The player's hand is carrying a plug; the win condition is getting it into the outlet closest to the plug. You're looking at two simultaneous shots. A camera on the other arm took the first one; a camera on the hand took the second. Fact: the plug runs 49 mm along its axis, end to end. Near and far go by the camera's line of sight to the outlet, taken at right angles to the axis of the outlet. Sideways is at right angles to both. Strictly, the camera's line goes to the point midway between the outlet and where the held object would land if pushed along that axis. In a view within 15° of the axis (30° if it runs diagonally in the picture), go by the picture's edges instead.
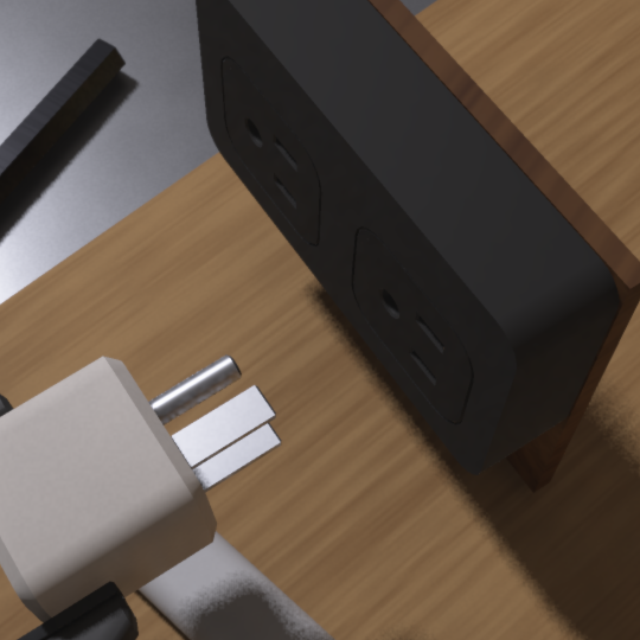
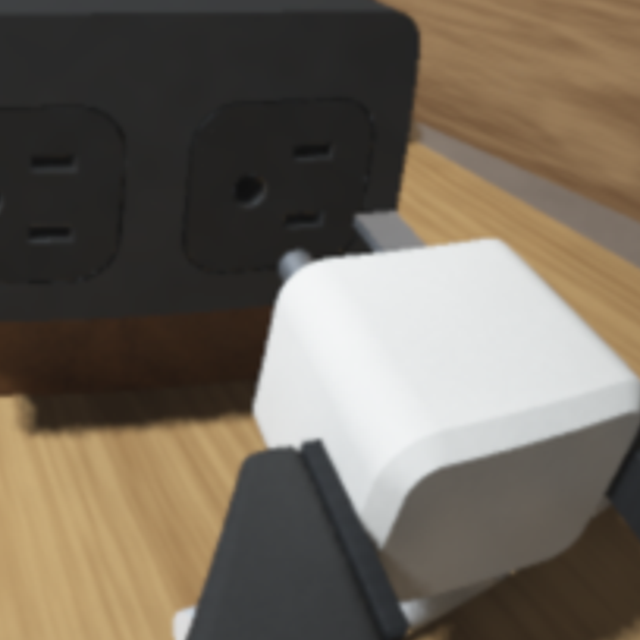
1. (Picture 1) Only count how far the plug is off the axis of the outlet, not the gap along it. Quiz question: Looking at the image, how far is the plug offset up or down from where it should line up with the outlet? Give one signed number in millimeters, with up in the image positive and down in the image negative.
+4 mm

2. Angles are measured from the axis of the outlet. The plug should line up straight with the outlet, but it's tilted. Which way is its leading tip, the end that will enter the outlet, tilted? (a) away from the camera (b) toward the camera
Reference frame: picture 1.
b
